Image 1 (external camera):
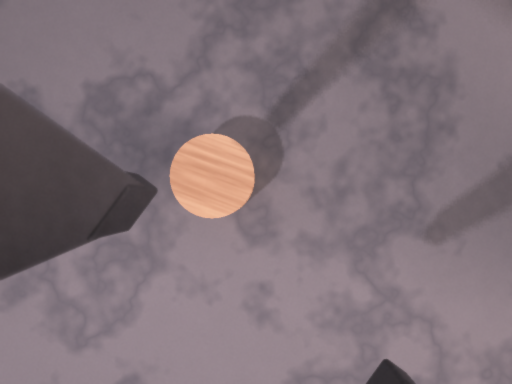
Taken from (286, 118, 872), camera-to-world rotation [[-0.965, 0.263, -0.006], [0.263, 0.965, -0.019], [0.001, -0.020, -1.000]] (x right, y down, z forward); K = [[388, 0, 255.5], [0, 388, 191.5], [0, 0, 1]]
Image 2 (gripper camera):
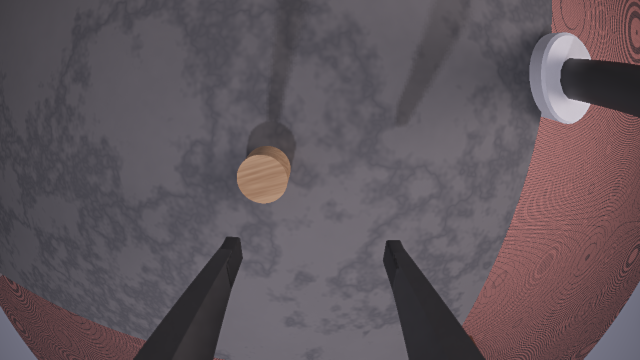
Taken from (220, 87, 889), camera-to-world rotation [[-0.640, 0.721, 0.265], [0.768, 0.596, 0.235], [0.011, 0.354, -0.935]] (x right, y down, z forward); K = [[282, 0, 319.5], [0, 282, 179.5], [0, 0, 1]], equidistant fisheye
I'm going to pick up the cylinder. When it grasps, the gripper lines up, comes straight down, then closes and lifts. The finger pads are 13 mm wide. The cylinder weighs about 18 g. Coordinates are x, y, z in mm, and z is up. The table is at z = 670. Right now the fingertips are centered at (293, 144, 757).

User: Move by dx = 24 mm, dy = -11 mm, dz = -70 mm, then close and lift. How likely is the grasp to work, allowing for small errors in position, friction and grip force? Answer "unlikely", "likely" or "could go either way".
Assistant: unlikely

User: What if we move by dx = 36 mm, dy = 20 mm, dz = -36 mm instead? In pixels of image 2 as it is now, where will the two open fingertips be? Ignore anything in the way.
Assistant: (250, 265) and (358, 268)

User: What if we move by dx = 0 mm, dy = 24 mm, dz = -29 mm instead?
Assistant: (280, 244) and (399, 244)

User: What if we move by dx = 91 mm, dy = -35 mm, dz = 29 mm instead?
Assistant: (128, 319) and (239, 340)

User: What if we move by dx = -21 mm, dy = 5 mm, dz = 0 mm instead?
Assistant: (268, 229) and (415, 231)
